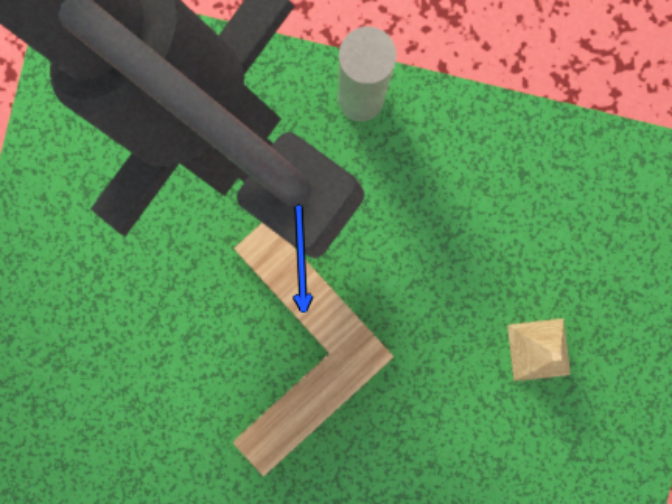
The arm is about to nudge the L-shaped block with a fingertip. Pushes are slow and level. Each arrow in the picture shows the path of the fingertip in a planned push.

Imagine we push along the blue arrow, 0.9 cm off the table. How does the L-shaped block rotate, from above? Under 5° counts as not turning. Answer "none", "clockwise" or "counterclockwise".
counterclockwise
